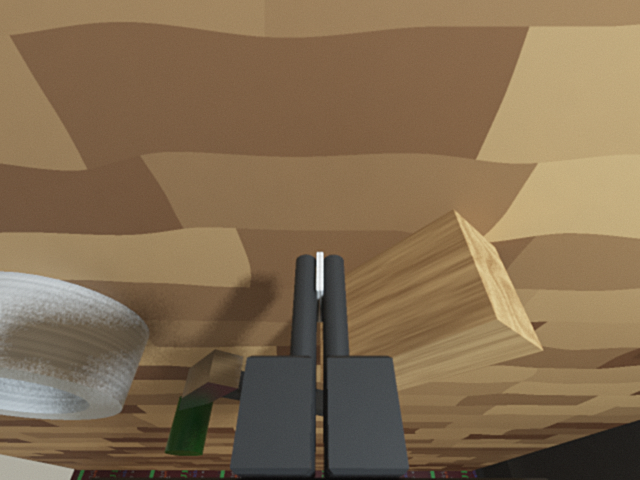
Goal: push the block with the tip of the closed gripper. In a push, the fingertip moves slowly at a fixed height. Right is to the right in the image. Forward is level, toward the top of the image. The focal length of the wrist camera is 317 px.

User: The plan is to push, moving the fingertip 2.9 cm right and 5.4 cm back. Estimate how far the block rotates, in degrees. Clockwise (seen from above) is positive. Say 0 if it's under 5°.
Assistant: -38
